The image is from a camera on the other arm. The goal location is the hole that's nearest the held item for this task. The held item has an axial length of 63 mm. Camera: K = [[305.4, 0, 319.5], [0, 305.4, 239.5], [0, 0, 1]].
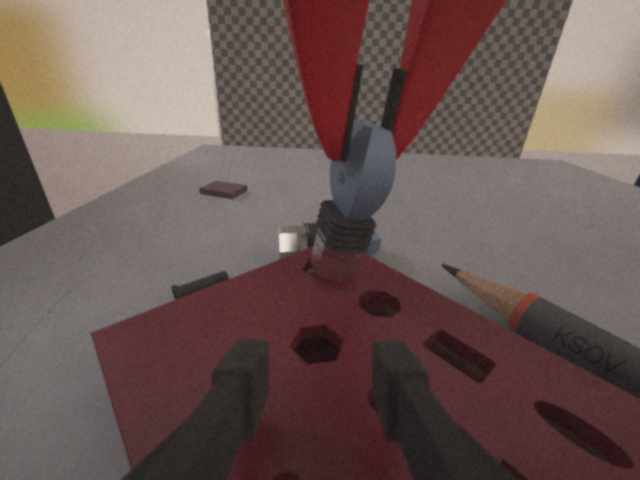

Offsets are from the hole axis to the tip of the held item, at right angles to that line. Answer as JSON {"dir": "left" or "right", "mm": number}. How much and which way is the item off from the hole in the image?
{"dir": "right", "mm": 4}

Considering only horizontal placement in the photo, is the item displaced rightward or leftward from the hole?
It's displaced rightward.

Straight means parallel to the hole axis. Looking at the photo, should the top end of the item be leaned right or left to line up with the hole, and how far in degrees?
Left, 10°

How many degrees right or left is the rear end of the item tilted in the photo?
10° right.

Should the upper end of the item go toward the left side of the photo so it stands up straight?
Yes

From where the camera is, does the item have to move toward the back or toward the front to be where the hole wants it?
back
